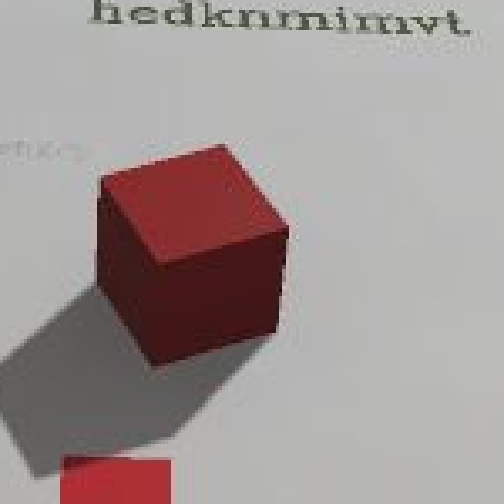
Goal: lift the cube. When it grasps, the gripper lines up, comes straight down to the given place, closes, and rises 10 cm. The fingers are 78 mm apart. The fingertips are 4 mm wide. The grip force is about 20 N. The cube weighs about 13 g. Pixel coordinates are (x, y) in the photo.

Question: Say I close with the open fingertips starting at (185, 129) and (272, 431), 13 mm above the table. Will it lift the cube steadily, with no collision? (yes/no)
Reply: yes
